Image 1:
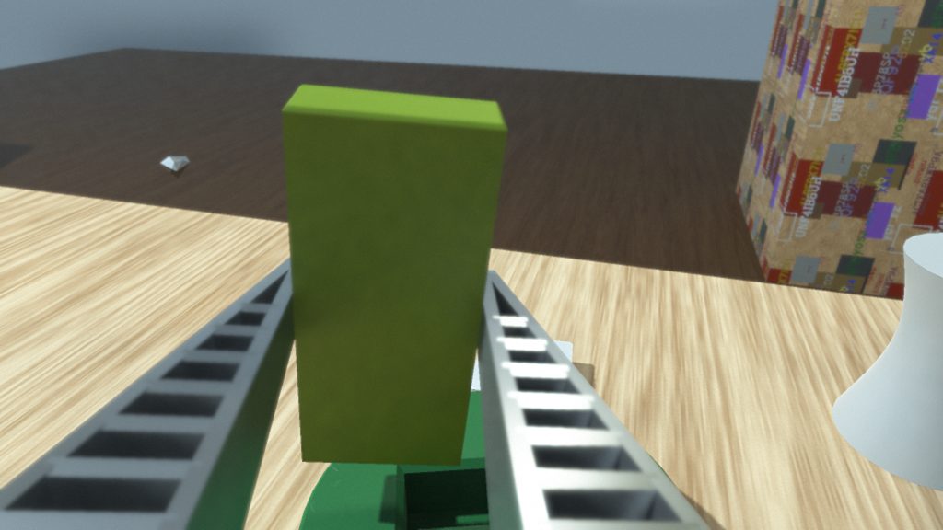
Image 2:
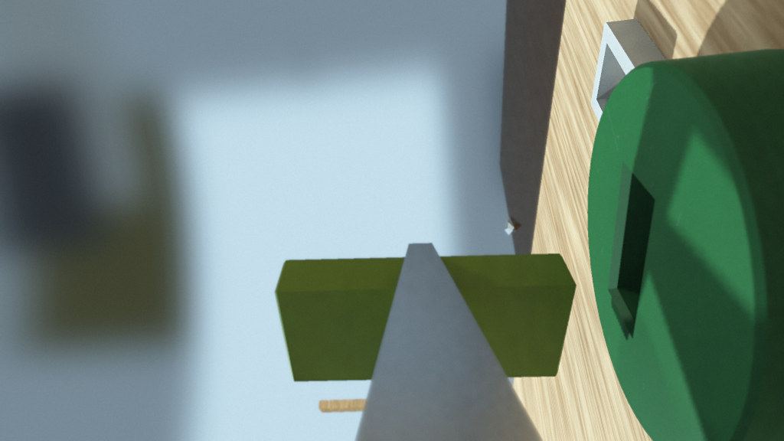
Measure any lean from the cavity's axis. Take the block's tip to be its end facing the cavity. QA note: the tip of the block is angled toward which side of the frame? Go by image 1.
Left

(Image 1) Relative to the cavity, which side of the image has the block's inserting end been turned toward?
Left

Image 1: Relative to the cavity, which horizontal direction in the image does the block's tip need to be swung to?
Right

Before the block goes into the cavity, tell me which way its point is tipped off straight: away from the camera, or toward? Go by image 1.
Away

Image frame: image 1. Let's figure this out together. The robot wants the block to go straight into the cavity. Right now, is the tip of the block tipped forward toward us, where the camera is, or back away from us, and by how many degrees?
Back away from us, 4 degrees.

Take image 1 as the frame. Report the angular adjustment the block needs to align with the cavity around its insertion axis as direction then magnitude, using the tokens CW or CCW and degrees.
CCW 2

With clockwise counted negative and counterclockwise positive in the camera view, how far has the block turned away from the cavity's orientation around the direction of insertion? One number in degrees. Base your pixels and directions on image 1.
-2°

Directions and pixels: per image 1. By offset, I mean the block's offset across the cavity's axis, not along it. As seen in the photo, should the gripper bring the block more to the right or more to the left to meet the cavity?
It should bring it more to the right.

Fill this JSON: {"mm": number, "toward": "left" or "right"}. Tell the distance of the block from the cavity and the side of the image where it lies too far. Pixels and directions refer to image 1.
{"mm": 24.2, "toward": "left"}
